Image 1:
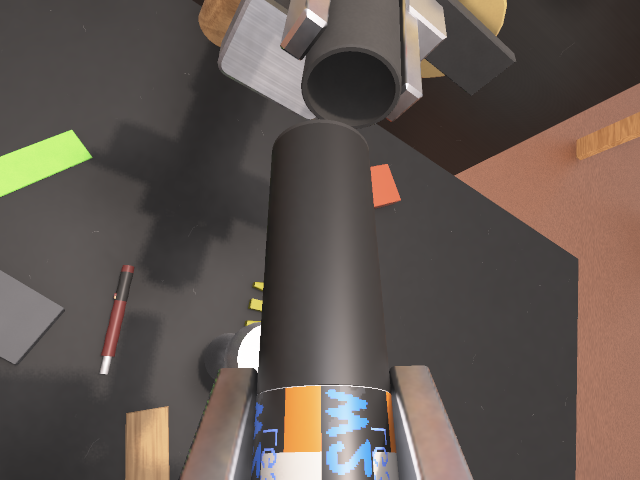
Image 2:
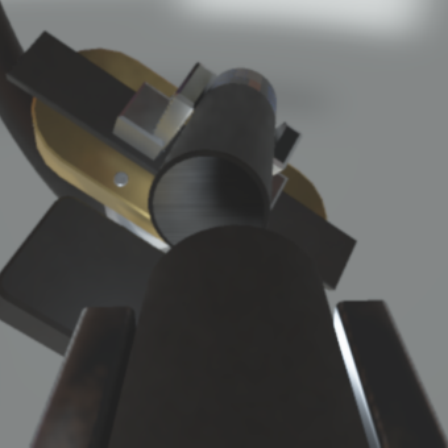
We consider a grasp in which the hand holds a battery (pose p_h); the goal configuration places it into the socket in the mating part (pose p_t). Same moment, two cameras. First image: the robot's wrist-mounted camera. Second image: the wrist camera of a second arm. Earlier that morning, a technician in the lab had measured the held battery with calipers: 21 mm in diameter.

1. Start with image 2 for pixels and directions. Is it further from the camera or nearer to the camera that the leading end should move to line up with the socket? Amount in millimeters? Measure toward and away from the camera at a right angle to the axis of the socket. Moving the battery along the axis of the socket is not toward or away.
Further, 3.5 mm
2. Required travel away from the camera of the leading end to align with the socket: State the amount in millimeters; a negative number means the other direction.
3.5
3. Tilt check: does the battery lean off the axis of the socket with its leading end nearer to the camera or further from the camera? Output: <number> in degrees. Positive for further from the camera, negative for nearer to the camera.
-1
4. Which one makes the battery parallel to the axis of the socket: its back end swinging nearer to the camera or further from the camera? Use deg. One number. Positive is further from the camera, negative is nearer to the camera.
-1
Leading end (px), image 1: (320, 154)
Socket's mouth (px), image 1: (350, 92)
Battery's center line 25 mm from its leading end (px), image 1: (321, 256)
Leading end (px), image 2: (208, 209)
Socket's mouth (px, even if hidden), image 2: (235, 303)
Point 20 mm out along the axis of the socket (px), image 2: (233, 229)
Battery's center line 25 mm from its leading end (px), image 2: (224, 157)
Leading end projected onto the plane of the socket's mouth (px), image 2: (203, 280)
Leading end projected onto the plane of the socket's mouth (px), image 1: (327, 93)
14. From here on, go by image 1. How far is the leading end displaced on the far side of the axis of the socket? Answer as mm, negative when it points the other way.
0.9
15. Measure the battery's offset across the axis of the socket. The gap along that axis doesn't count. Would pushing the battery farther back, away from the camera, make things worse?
Yes
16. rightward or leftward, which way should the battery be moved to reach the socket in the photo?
rightward
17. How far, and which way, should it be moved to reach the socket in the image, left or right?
5.5 mm right
